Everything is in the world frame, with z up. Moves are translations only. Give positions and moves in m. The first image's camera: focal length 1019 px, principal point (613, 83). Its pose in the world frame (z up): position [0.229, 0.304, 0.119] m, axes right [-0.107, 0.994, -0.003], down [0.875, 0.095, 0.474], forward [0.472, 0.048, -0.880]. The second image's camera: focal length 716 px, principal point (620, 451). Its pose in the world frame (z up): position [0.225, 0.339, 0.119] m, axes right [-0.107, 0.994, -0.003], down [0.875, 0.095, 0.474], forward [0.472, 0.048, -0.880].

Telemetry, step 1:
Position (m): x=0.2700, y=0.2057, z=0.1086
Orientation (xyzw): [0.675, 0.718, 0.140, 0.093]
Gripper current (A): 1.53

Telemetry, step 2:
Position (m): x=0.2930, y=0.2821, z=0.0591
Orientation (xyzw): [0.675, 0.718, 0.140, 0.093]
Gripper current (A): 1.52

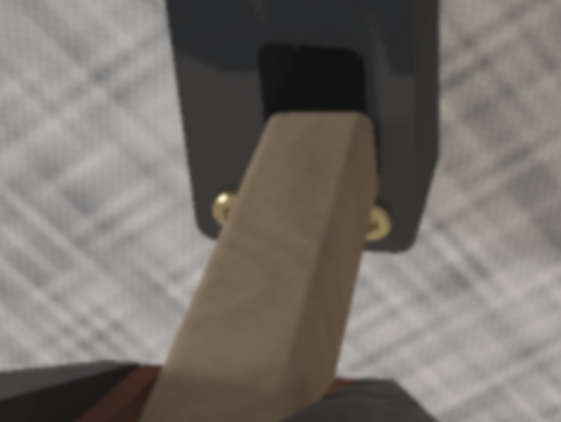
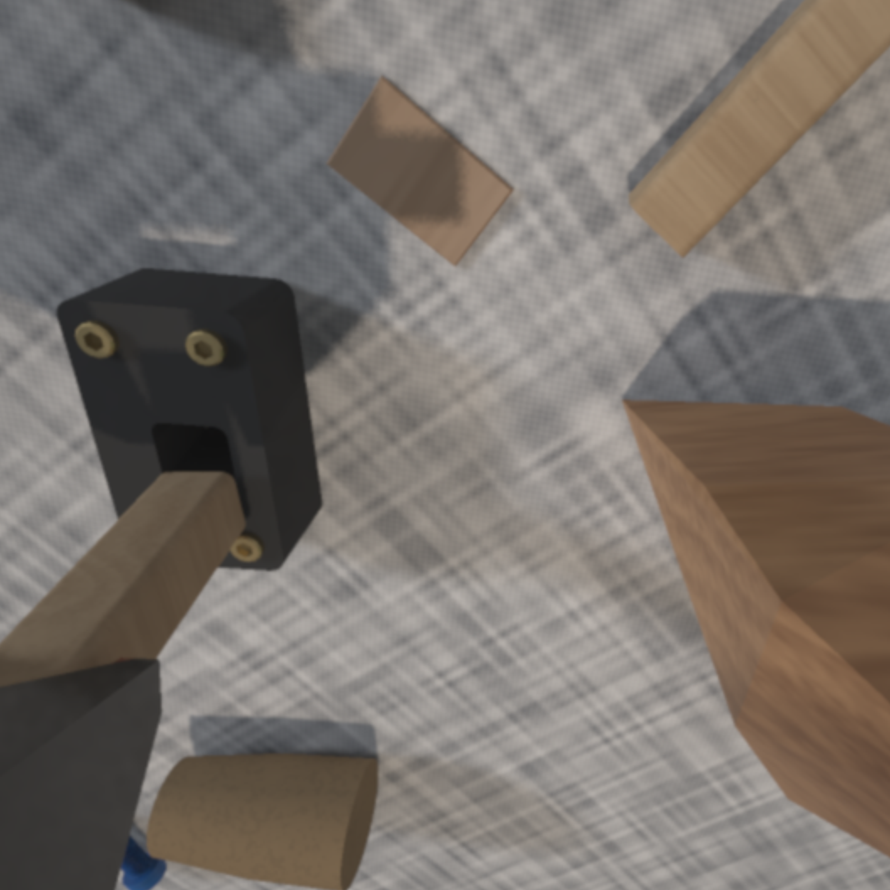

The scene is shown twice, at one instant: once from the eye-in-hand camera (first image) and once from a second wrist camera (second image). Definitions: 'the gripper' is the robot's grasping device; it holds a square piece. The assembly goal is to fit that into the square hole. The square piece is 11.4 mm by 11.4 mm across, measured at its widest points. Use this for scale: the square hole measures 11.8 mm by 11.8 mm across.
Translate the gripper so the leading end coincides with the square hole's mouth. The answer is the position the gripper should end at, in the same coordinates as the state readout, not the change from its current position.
x=0.2865, y=0.2803, z=0.0561
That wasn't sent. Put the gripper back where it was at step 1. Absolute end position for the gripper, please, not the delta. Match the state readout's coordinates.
x=0.2700, y=0.2057, z=0.1086
